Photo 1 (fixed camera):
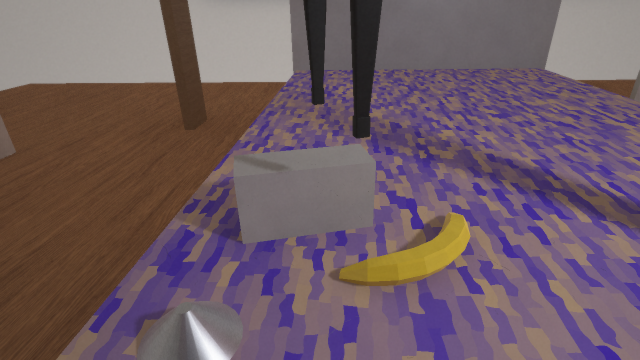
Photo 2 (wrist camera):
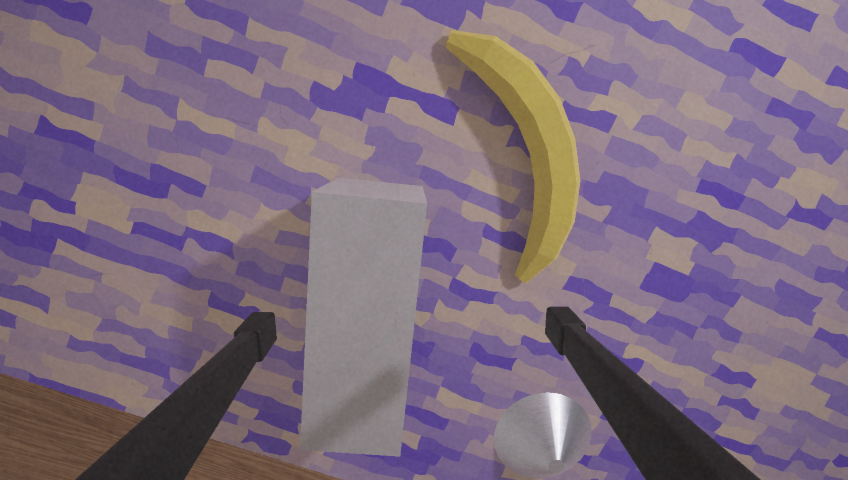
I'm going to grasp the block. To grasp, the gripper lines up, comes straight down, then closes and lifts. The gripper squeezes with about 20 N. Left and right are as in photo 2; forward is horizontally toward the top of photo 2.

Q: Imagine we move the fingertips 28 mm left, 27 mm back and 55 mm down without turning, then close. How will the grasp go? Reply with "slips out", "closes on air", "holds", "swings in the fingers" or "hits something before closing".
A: holds
